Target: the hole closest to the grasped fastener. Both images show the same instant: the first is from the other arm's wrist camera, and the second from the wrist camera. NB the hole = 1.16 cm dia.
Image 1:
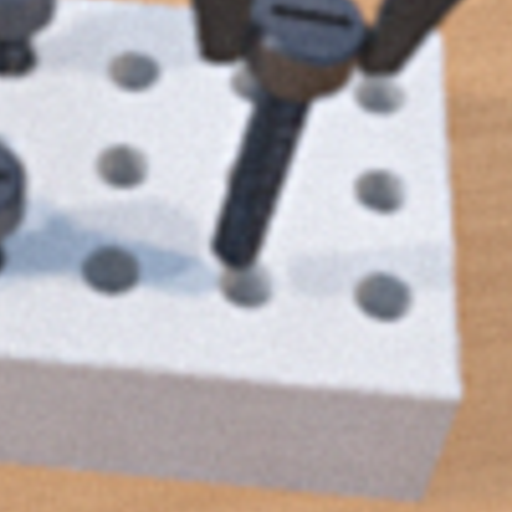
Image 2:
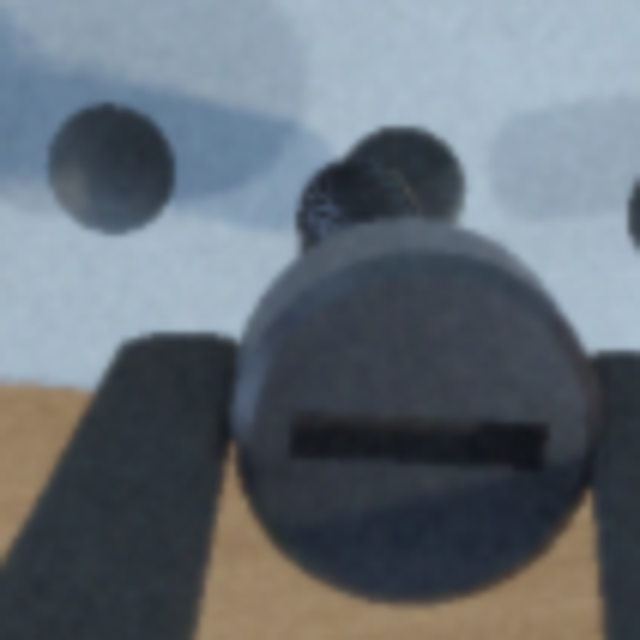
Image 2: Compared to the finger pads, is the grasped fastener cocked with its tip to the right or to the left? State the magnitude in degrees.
5 degrees left

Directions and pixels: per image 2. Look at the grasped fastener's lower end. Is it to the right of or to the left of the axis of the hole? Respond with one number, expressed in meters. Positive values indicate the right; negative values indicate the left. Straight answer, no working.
-0.0036

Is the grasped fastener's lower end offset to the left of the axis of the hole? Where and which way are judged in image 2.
yes

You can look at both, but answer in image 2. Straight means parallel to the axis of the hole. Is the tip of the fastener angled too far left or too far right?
Too far left

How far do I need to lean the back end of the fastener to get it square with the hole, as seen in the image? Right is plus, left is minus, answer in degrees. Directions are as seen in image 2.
-5°
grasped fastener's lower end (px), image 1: (234, 250)
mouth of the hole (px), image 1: (247, 283)
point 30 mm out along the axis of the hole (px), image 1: (265, 183)
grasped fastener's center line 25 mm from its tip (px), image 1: (262, 164)
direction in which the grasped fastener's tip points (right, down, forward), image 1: [-0.16, 0.63, 0.76]
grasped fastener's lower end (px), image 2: (355, 214)
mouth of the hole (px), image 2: (400, 191)
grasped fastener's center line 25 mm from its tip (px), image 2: (374, 281)
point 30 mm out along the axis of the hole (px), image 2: (392, 263)
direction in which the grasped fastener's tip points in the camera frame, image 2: [-0.03, -0.35, 0.94]
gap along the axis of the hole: 0.0105 m
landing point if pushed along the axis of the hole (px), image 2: (360, 192)
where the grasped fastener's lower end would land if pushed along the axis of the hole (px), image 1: (228, 283)
